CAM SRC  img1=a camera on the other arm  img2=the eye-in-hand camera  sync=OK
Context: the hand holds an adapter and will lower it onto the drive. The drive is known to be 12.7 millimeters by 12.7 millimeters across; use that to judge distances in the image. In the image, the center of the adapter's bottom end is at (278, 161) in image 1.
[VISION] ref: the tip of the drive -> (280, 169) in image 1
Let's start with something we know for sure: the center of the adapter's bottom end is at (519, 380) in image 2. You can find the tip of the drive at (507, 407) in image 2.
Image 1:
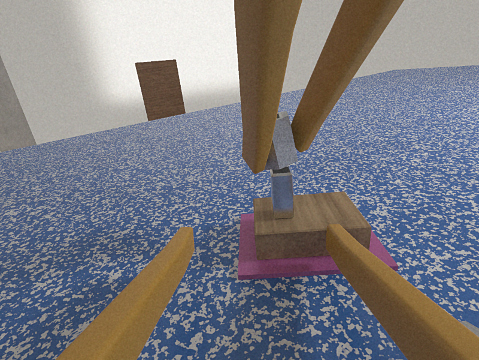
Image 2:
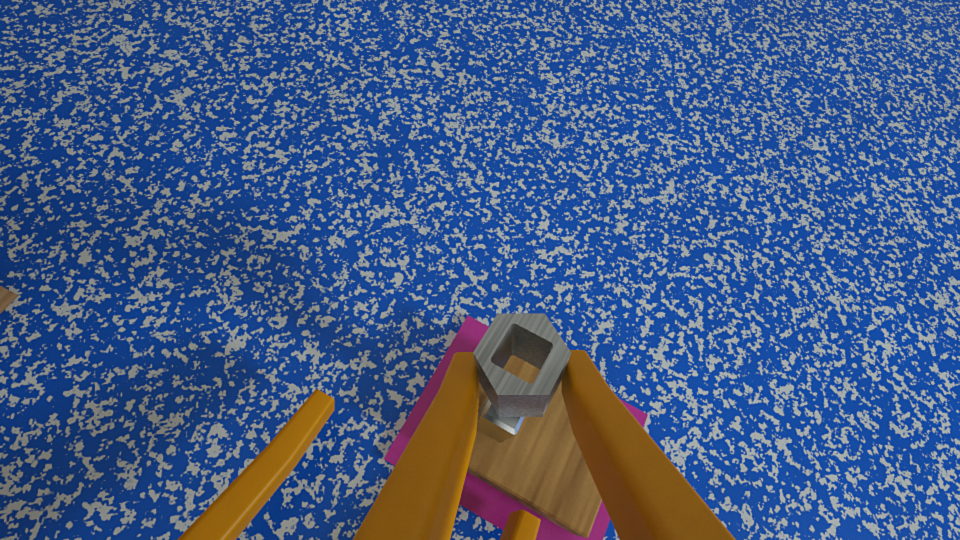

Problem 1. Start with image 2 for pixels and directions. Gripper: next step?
Tilt the adapter's back end 9.3° right and 3.9° toward the bottom of the picture, pivoting on its leading end. Turn it 2.7° counterclockwise, as seen from its back end. Move the adapter 0.0038 m left and 0.0080 m toward the bottom of the picture. Then push it straight on.
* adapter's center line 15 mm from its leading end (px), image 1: (273, 139)
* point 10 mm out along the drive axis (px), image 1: (280, 154)
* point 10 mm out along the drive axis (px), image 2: (513, 401)
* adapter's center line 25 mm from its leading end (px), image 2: (521, 355)
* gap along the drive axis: 0.0023 m
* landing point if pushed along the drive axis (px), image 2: (518, 382)
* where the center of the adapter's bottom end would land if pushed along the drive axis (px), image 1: (278, 165)
